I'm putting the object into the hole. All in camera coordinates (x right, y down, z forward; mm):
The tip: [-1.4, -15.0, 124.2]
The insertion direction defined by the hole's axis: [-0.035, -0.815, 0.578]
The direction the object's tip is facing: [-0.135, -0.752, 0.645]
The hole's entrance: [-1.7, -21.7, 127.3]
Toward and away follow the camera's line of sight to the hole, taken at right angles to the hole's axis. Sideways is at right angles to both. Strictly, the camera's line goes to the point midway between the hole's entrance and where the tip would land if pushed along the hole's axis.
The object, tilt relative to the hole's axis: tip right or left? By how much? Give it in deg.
left, 6°

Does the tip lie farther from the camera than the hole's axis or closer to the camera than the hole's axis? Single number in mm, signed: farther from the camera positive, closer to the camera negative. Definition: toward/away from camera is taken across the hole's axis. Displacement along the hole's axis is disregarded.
1.3

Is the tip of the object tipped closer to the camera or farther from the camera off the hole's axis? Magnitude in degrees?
farther, 5°
